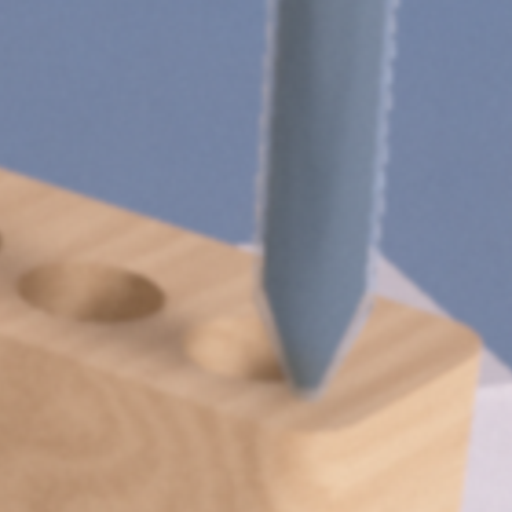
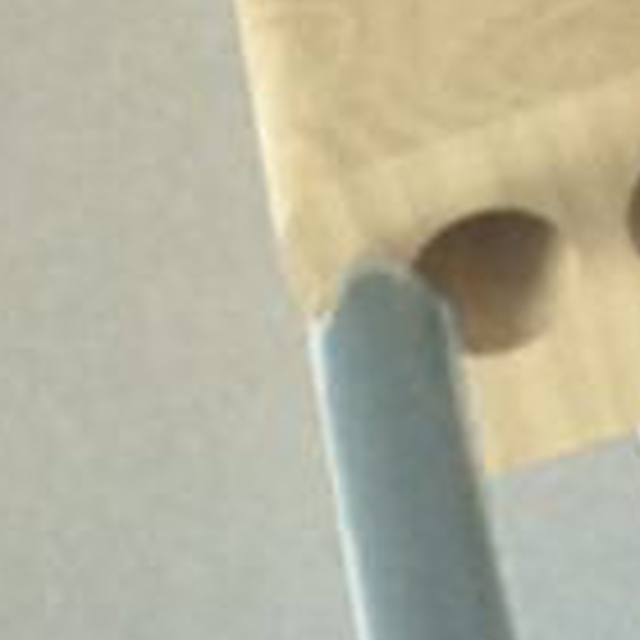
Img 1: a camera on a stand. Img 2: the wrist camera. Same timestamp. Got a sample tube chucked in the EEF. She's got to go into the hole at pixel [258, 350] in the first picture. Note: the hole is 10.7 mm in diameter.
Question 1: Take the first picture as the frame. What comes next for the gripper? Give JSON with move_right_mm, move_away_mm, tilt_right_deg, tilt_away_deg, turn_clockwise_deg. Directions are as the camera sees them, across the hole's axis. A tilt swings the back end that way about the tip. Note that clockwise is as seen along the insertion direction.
{"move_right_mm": -3.6, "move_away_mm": 7.2, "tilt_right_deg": 2, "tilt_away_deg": 3, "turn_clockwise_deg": 0}
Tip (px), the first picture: [306, 394]
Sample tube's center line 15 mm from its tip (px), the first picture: [319, 198]
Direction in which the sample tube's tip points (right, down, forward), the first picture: [0.00, 0.90, 0.44]
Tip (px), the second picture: [367, 264]
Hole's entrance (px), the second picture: [492, 283]
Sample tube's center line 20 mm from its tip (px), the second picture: [407, 464]
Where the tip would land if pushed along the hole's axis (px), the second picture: [367, 261]
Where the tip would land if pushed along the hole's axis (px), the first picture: [306, 397]
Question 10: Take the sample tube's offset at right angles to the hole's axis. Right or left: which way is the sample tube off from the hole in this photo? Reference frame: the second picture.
It's off to the left.
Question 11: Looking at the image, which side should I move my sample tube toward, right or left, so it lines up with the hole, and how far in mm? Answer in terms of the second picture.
Right, 7 mm
